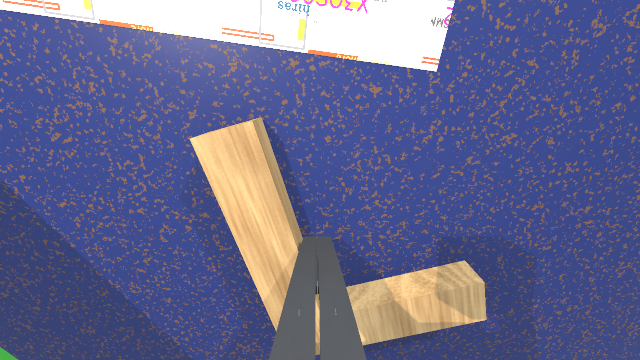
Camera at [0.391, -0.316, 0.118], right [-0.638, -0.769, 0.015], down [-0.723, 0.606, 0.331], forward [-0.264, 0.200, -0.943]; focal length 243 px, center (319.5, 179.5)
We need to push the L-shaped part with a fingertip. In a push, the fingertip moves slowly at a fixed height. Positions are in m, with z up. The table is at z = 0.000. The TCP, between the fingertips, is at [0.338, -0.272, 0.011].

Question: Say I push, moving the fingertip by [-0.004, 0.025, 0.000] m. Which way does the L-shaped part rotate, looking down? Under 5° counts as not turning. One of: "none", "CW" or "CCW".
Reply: CCW
